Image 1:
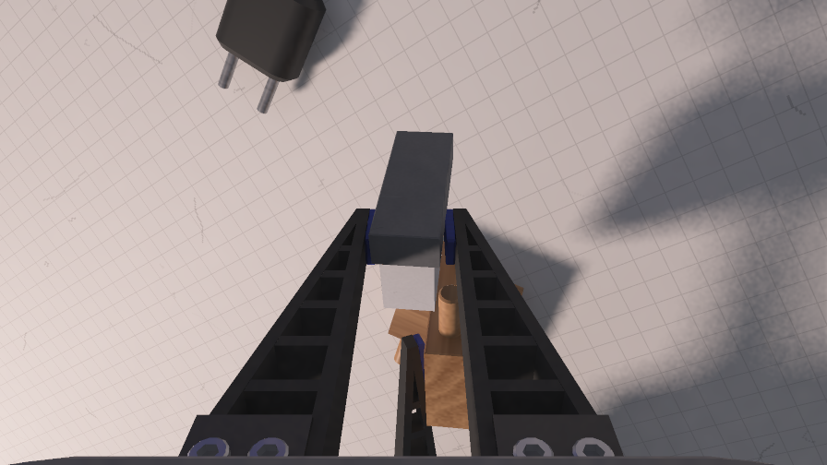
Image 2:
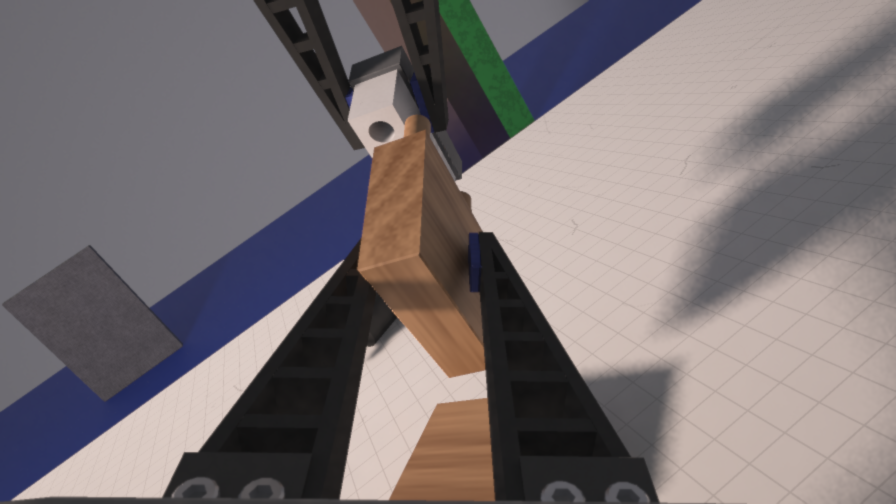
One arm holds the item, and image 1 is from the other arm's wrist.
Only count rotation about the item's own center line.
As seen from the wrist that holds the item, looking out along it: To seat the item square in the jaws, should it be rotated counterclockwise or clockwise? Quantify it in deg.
24° clockwise

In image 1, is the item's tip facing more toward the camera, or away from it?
Toward
